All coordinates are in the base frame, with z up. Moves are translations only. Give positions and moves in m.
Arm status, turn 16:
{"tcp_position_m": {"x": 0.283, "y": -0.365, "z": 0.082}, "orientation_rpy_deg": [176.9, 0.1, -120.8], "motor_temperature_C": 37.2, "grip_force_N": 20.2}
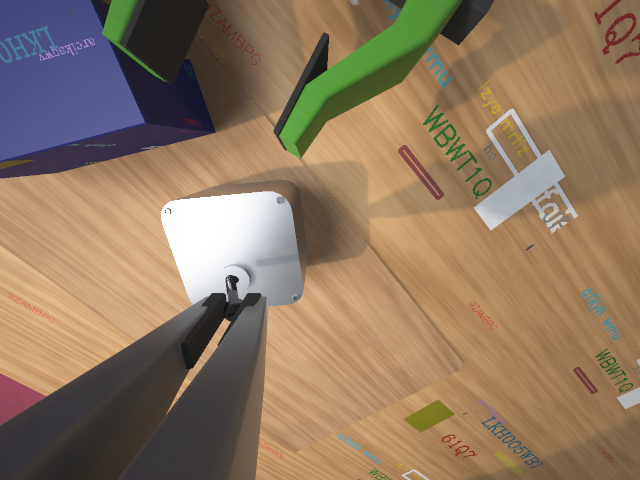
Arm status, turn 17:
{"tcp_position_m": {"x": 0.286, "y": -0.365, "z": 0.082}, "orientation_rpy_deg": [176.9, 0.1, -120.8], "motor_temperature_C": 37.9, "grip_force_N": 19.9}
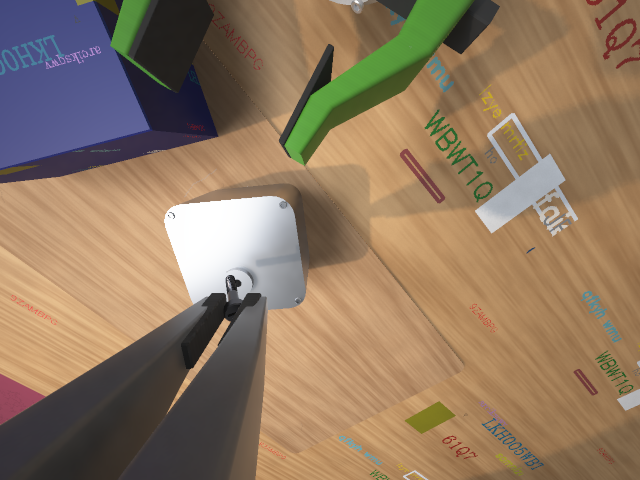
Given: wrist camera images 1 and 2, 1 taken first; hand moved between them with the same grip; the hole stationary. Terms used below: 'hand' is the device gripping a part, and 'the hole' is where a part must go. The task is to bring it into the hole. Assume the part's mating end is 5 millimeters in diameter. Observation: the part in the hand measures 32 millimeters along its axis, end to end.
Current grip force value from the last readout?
19.9 N

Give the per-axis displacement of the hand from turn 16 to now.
{"x": 0.003, "y": 0.000, "z": 0.000}
